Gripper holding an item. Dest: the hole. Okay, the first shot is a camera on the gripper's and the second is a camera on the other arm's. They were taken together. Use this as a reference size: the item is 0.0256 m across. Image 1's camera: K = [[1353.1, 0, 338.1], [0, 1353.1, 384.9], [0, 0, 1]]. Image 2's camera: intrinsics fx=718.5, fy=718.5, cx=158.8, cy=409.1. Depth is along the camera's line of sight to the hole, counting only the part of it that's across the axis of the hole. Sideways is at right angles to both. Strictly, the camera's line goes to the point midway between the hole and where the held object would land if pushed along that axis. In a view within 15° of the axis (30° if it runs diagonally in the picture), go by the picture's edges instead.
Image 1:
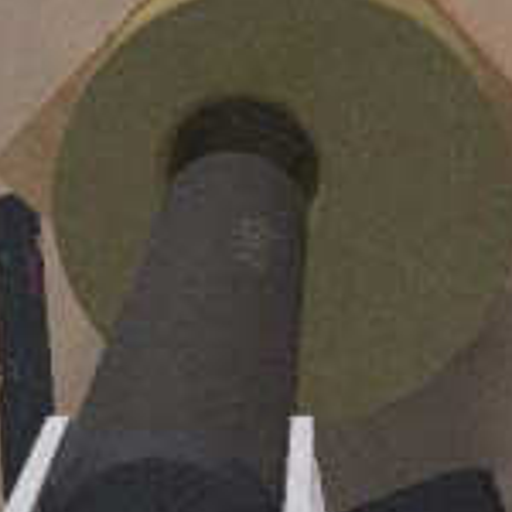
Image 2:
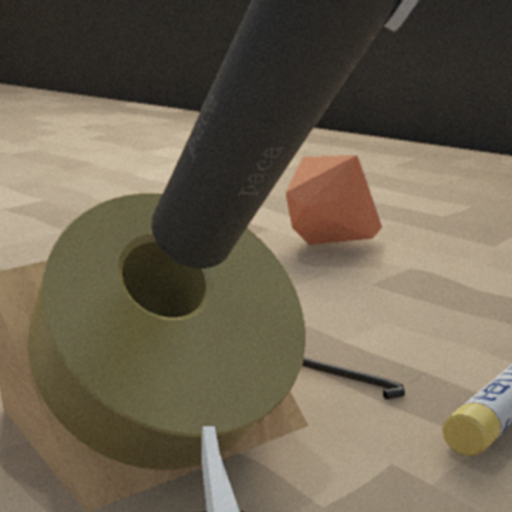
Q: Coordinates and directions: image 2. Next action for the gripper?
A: It's lined up and straight, so push it straight in.
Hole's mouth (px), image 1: (242, 177)
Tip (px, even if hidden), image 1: (234, 220)
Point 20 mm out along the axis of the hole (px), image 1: (234, 210)
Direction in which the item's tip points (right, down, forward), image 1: [0.00, -0.43, 0.90]
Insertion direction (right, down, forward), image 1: [0.00, -0.43, 0.90]
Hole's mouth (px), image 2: (166, 275)
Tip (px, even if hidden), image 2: (190, 235)
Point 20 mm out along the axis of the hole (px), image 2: (186, 239)
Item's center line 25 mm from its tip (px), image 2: (221, 180)
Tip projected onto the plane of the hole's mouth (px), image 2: (166, 277)
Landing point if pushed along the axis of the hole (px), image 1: (243, 181)
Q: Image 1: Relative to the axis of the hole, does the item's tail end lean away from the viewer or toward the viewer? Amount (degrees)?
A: 0 degrees
